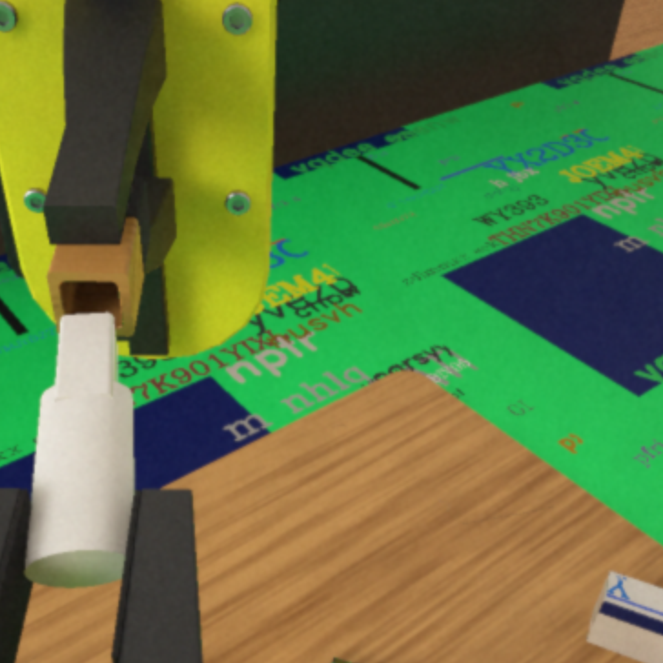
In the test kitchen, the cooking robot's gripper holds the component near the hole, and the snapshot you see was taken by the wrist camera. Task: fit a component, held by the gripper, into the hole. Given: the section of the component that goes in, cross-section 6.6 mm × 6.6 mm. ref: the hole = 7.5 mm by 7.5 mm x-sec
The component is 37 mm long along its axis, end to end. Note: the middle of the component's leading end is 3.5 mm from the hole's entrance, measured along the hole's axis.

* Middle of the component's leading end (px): (89, 333)

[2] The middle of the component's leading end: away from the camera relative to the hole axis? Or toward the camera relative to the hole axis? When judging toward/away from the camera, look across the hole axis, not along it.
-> Away

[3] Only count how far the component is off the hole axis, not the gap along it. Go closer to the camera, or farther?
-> Closer.
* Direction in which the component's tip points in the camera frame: [-0.12, -0.69, 0.71]

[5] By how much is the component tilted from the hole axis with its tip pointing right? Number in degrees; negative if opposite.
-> -6
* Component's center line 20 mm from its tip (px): (85, 445)
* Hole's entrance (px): (91, 305)
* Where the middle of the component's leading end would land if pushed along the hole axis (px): (93, 316)
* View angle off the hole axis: 38°
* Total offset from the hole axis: 0.0018 m
